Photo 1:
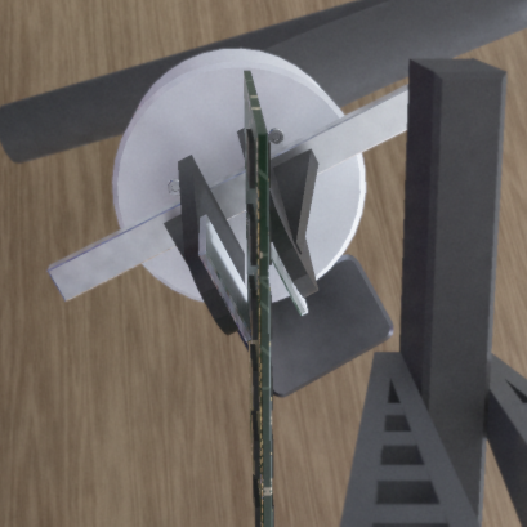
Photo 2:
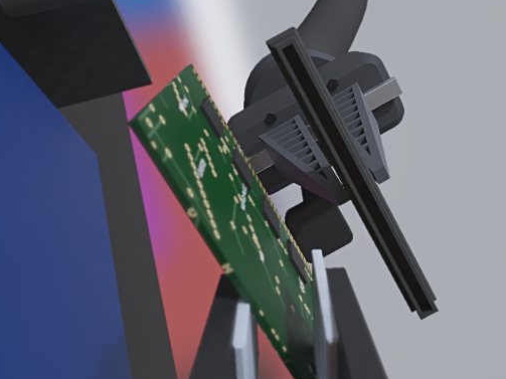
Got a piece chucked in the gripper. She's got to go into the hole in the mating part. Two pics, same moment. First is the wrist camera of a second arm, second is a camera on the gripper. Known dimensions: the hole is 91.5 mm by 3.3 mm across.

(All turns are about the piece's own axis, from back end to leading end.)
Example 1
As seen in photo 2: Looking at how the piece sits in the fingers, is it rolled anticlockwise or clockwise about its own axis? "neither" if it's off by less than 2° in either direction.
Anticlockwise
